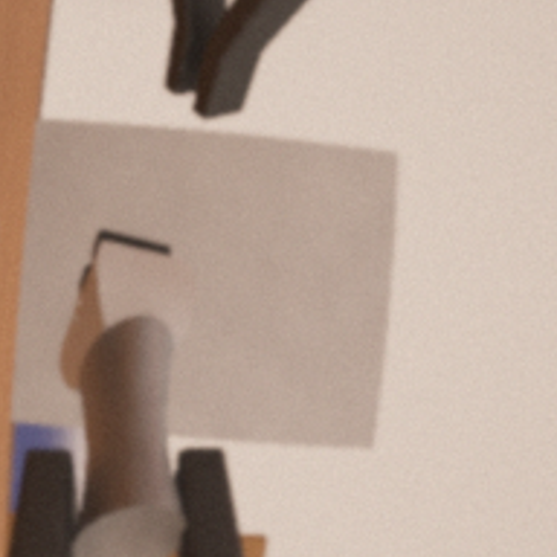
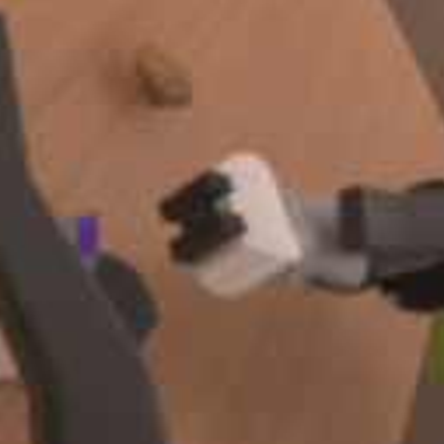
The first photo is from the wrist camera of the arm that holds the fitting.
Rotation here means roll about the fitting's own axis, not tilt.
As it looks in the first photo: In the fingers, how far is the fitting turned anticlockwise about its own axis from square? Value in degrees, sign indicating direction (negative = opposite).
-18
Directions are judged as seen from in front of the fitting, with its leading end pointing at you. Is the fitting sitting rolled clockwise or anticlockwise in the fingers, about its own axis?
anticlockwise
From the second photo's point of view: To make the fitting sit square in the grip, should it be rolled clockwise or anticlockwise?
clockwise
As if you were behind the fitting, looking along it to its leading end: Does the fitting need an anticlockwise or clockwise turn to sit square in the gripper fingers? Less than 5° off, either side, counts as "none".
anticlockwise
